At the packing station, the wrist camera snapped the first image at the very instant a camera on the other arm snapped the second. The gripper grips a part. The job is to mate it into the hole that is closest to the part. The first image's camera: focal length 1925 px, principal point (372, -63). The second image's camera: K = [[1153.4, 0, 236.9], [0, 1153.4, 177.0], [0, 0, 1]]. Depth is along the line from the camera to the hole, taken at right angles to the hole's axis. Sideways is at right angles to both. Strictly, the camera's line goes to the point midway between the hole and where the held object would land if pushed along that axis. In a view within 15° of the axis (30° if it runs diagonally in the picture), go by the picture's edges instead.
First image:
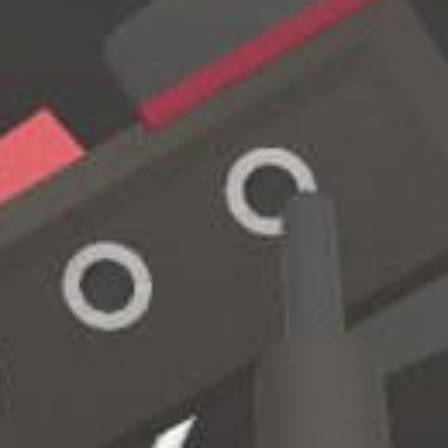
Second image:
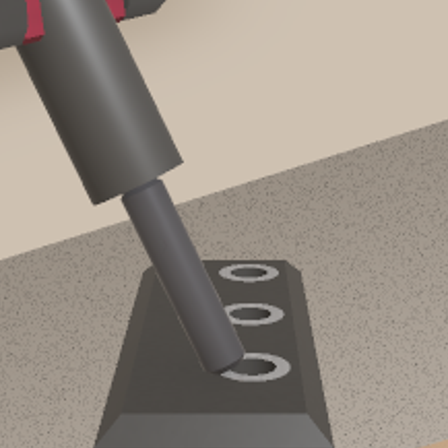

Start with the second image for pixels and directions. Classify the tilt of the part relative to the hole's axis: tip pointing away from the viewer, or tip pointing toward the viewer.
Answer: Toward
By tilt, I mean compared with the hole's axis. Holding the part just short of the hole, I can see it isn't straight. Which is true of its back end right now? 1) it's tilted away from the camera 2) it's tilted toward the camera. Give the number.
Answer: 1
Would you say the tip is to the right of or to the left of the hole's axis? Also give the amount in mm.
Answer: 2 mm left
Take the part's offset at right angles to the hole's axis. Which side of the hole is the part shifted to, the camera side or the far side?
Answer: The camera side, 2 mm.
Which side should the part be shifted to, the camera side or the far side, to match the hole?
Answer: The far side, 2 mm.
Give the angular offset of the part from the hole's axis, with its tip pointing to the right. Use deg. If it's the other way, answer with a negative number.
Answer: +25
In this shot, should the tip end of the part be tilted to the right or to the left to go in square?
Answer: It should be tilted to the left.
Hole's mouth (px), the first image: (270, 191)
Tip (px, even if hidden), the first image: (306, 205)
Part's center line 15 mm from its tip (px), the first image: (316, 345)
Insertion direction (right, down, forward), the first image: [0.06, -0.13, 0.99]
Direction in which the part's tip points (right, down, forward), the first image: [-0.08, -0.53, 0.84]
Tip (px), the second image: (227, 367)
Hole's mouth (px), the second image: (252, 367)
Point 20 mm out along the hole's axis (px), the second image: (252, 147)
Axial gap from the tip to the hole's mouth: 1 mm
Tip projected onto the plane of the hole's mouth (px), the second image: (227, 375)
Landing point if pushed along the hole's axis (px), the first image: (307, 202)
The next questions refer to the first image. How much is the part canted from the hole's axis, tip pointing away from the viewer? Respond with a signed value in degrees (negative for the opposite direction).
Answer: -21
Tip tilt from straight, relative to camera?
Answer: 21° toward the camera.
